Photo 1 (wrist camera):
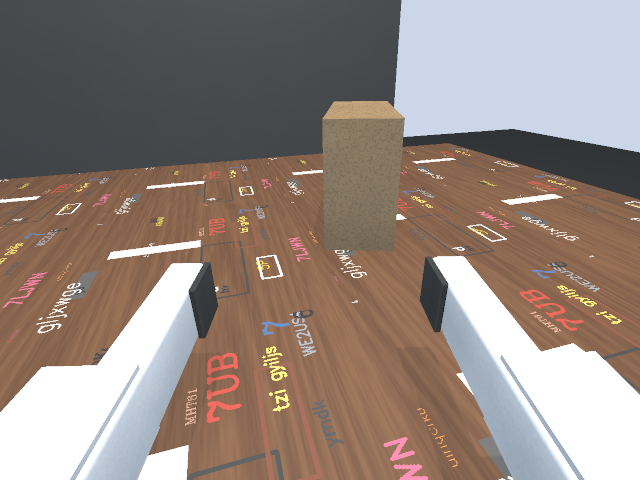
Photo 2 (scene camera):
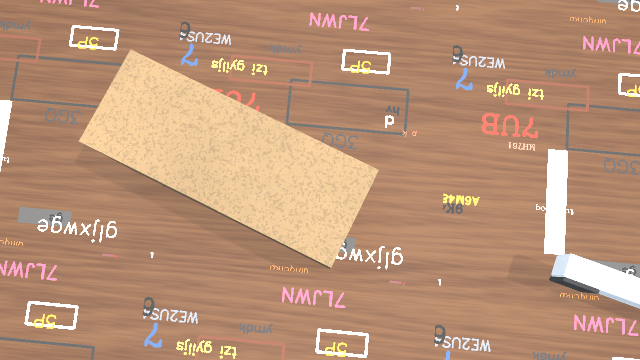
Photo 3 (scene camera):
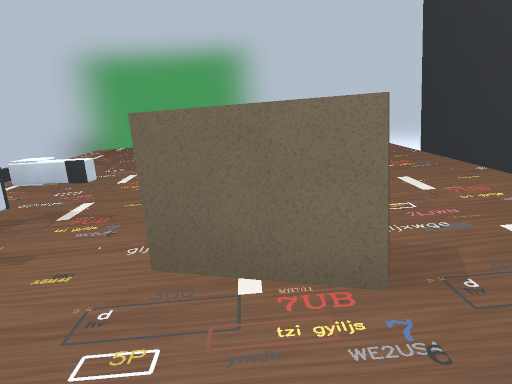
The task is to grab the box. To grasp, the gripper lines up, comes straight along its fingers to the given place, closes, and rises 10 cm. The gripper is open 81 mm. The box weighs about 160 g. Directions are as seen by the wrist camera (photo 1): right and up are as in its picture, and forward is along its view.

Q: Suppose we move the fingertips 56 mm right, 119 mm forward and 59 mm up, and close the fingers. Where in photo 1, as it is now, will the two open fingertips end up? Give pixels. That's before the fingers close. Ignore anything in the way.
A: [339, 183] and [449, 180]

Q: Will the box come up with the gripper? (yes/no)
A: no

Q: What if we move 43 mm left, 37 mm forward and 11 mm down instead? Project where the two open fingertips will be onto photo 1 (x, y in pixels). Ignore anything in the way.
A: [150, 296] and [313, 291]

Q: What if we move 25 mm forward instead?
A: [231, 277] and [406, 272]

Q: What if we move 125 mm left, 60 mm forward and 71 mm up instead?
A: [25, 144] and [169, 140]
